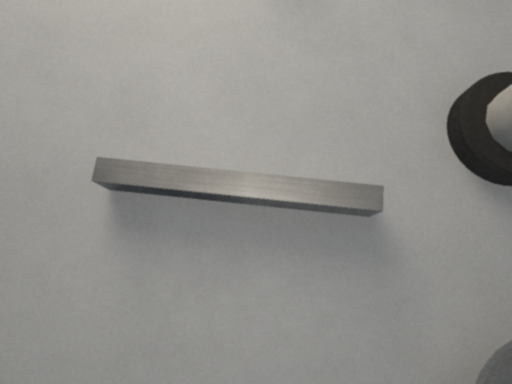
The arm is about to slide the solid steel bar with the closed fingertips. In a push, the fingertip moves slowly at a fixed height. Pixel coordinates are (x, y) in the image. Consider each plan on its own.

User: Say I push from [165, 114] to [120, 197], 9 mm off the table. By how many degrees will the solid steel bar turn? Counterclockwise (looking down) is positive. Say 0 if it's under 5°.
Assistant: 16

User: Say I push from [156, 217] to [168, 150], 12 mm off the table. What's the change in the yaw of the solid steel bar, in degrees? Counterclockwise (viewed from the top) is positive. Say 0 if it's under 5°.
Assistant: -22

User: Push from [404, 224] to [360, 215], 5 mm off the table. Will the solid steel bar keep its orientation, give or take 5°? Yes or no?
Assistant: Yes

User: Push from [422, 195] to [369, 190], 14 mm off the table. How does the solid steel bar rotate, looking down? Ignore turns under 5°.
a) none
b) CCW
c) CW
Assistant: a

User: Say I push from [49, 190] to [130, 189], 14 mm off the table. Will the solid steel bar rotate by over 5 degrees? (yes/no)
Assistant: no

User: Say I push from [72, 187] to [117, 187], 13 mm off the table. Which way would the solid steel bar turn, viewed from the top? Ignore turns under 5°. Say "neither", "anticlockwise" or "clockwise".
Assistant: neither
